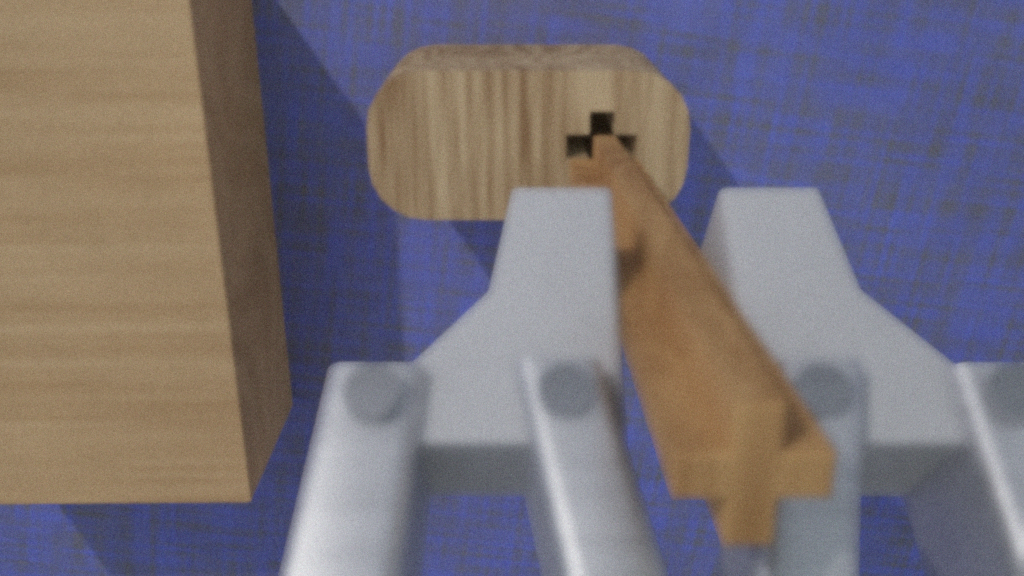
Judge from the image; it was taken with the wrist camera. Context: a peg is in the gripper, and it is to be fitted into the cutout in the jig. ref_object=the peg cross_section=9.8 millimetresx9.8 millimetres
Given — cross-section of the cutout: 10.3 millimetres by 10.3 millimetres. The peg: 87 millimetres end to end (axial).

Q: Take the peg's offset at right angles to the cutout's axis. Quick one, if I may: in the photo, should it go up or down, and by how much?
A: Up, 2.7 mm

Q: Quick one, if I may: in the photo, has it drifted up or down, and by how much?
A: Down, 2.7 mm

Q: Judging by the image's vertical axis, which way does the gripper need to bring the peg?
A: Up

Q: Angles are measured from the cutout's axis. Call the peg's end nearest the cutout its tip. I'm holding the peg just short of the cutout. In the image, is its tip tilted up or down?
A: Down

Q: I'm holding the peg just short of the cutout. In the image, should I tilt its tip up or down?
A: Up
